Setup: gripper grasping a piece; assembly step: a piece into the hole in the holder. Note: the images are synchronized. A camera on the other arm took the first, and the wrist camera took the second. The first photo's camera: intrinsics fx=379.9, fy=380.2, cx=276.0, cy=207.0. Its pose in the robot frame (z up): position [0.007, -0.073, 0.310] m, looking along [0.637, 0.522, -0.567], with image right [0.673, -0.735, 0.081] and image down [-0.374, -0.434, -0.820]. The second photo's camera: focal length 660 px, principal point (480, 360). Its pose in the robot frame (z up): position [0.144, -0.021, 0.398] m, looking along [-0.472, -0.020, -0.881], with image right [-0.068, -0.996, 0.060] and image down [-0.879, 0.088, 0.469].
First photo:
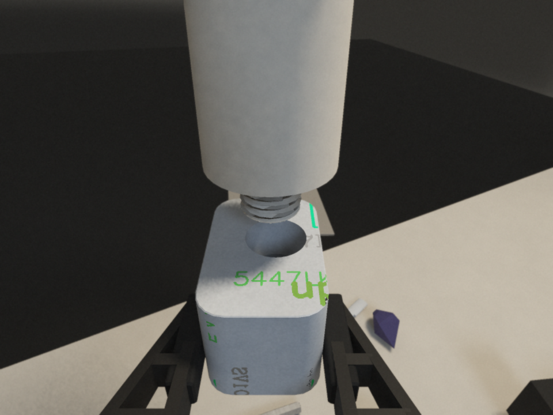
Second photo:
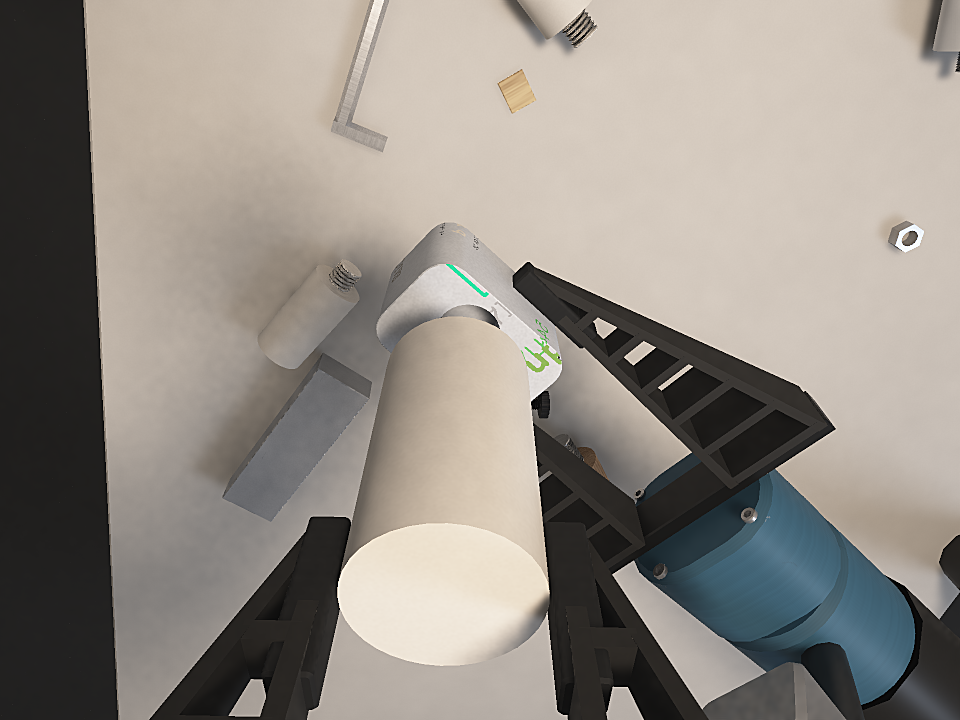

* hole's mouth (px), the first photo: (275, 236)
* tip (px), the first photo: (270, 206)
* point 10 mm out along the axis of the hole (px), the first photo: (275, 206)
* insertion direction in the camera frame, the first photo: [0.00, 0.83, 0.56]
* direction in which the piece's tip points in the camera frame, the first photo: [0.00, 0.83, 0.56]
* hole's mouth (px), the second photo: (468, 333)
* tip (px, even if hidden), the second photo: (459, 350)
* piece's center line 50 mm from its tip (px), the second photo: (450, 488)
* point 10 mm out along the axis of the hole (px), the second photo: (467, 353)
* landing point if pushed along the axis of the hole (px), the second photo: (460, 333)
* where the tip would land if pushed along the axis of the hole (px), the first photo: (271, 233)
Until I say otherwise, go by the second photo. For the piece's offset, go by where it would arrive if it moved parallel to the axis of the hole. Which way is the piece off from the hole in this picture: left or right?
left
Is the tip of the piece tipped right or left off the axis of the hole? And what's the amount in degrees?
0°
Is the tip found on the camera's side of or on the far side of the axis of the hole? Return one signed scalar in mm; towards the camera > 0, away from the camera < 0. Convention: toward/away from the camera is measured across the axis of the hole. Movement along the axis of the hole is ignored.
0
